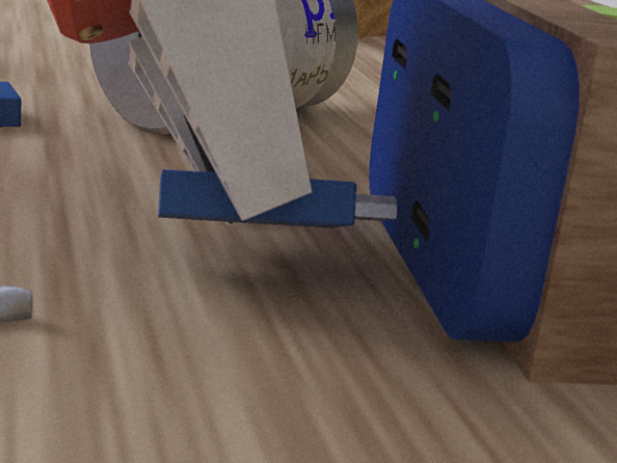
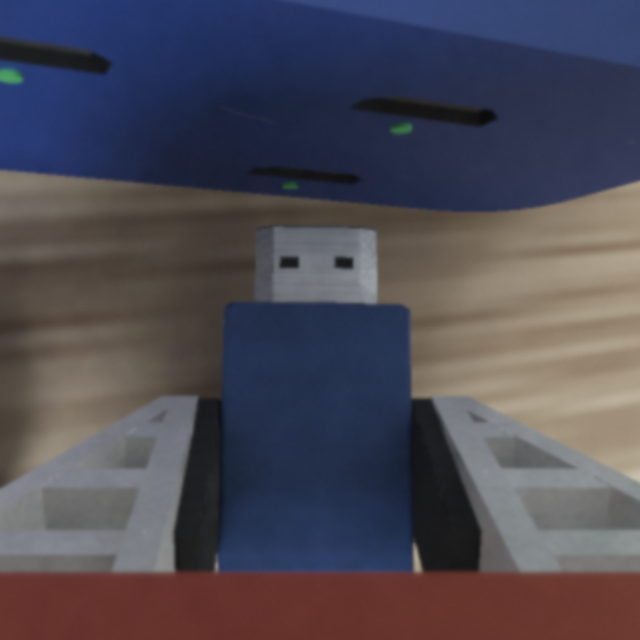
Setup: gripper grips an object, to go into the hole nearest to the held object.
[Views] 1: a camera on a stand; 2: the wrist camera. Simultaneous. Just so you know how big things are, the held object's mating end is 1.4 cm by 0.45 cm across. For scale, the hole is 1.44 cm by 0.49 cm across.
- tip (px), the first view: (389, 208)
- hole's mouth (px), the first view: (420, 219)
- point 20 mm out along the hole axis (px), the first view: (324, 213)
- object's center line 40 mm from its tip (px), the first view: (190, 196)
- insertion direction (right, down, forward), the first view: [0.98, 0.05, 0.17]
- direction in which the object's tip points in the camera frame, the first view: [0.99, 0.06, 0.16]
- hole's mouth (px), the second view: (308, 175)
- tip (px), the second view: (316, 228)
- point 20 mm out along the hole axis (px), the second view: (308, 342)
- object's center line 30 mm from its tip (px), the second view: (314, 496)
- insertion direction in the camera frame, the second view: [0.00, -0.98, 0.18]
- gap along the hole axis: 6.9 mm
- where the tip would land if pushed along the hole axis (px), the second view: (315, 171)
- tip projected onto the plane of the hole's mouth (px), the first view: (422, 210)
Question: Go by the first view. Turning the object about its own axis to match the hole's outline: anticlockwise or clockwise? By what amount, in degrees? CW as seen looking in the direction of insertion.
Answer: clockwise, 22°
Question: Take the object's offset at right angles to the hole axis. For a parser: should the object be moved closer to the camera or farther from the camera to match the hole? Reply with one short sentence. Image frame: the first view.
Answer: It should be moved farther from the camera.
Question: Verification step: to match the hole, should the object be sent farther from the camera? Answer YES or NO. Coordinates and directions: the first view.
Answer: YES
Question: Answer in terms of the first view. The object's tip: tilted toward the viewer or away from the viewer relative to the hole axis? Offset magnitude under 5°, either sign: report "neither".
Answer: neither
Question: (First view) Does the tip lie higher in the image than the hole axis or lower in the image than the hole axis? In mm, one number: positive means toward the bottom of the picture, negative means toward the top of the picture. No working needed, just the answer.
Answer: -1.8
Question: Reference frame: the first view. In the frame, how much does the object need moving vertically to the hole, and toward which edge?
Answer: 1.8 mm, toward the bottom edge
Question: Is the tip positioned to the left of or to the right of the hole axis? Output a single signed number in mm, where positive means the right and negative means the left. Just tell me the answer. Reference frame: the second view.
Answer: 0.9
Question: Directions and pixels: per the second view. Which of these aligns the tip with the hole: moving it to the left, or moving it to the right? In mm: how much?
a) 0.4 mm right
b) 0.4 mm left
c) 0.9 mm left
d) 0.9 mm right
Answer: c
